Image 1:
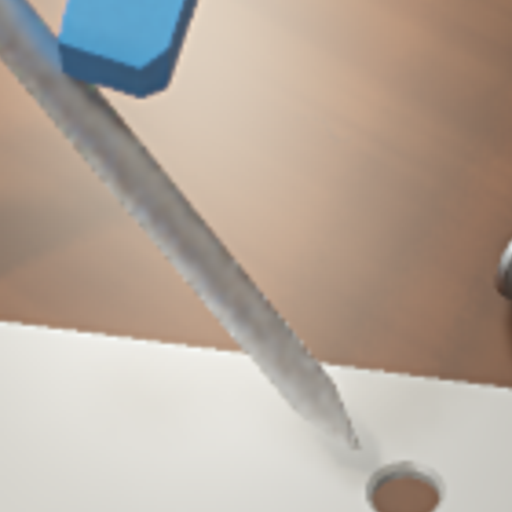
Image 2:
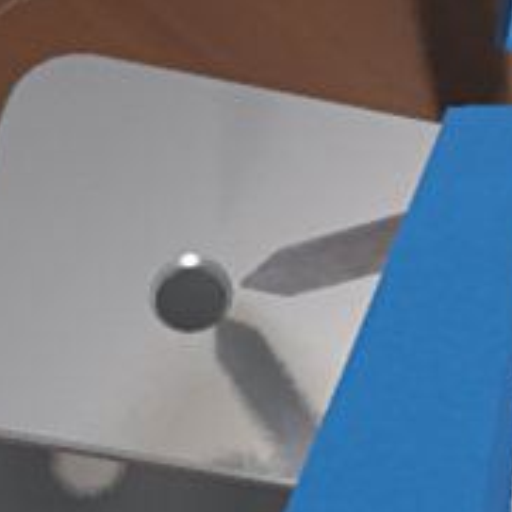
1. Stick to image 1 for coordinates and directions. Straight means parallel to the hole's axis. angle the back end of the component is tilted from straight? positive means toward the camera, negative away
-16.7°

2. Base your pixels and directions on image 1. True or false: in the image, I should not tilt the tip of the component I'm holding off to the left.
False

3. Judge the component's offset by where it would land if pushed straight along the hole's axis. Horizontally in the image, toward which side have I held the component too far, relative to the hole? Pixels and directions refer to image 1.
The left.

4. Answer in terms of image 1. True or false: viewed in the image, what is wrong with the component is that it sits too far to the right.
False

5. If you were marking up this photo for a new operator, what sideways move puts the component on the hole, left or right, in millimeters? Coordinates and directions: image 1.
Right, 3.8 mm

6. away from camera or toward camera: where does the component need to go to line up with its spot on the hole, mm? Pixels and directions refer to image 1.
toward camera, 1.4 mm
